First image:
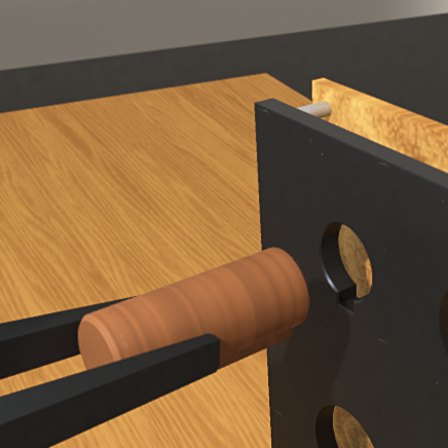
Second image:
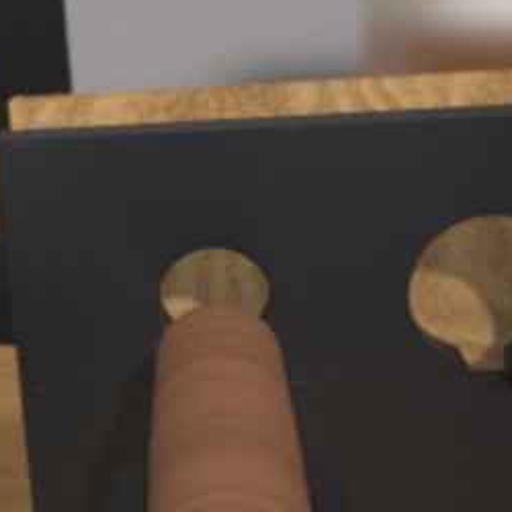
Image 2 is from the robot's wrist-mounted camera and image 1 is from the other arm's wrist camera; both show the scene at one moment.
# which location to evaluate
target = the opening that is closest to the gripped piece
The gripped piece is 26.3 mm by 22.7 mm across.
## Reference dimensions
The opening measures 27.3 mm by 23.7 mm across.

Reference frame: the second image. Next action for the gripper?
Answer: It's lined up and straight, so push it straight in.
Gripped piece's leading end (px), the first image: [287, 284]
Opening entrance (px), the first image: [344, 262]
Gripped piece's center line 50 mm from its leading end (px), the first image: [117, 352]
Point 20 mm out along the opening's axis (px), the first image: [287, 285]
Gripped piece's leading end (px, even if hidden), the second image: [218, 357]
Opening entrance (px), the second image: [215, 303]
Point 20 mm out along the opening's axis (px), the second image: [218, 358]
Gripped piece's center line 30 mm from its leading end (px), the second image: [226, 476]
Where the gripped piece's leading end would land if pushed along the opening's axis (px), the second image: [215, 302]
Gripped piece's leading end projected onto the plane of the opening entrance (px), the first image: [344, 262]

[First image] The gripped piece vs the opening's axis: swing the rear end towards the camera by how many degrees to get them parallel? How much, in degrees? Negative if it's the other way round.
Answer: 0
